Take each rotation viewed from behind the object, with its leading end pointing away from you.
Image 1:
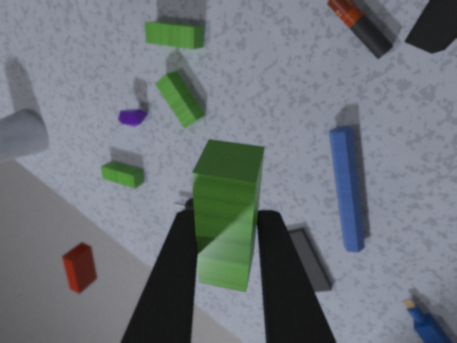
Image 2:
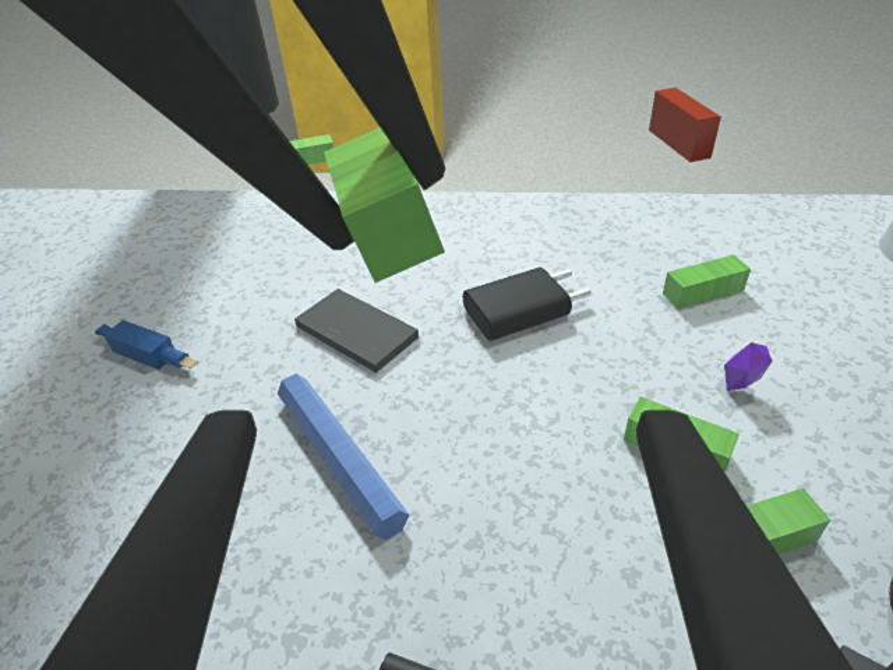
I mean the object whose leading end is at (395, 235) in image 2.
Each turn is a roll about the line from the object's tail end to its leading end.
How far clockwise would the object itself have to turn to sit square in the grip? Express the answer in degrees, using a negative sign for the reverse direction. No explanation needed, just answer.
+12
